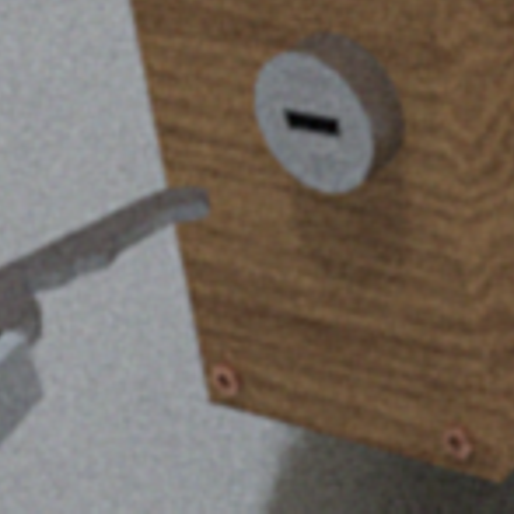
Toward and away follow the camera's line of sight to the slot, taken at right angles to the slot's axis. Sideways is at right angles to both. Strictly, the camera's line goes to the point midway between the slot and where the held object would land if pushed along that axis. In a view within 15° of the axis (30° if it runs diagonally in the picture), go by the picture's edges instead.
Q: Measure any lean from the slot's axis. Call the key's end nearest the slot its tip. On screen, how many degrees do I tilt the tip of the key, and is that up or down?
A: 5°, up
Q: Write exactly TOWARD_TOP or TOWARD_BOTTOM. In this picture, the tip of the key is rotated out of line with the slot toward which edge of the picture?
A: TOWARD_BOTTOM
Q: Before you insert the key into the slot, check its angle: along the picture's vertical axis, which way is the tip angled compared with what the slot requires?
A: Down
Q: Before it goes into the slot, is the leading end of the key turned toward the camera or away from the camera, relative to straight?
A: away
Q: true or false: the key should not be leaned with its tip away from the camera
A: true
